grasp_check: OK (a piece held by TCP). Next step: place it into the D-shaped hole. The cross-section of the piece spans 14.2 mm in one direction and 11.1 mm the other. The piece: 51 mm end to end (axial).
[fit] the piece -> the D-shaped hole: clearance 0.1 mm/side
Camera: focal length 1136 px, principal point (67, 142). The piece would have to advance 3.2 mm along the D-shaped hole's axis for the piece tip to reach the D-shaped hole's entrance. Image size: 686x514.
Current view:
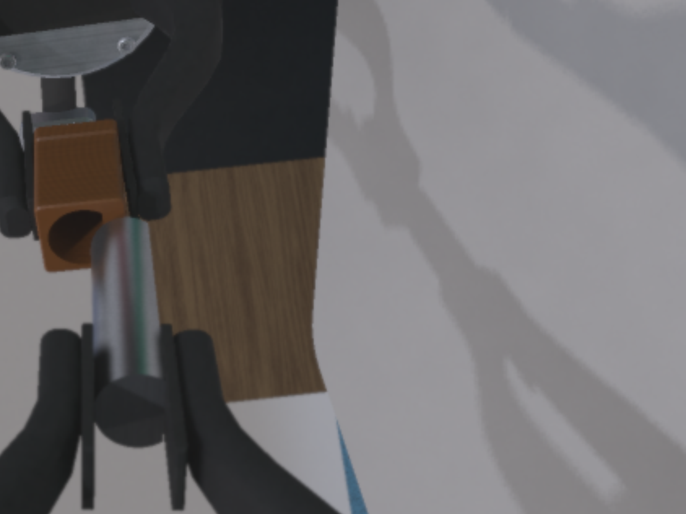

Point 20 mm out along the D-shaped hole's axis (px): (87, 309)
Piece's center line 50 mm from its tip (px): (138, 407)
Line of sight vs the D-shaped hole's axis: 42 degrees
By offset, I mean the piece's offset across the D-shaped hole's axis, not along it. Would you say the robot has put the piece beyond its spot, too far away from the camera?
Yes
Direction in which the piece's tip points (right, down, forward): [0.01, -0.41, 0.91]
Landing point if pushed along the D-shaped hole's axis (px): (125, 238)
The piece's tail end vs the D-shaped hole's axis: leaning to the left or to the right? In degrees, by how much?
Left, 1 degree
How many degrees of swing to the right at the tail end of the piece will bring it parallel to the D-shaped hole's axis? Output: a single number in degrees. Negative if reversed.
+1
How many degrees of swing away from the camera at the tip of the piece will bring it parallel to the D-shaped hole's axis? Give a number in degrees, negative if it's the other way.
-13
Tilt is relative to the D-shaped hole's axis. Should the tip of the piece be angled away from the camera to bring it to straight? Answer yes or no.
no
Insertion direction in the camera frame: [-0.03, -0.60, 0.80]
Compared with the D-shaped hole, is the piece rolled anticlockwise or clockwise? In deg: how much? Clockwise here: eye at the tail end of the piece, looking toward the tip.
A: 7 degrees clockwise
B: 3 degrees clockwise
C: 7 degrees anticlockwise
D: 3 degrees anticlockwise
A
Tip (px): (126, 249)
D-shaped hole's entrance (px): (83, 237)
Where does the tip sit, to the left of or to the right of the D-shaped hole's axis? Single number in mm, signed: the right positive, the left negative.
+8.2
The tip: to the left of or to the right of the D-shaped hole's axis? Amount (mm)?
Right, 8.2 mm
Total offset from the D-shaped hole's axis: 8.3 mm
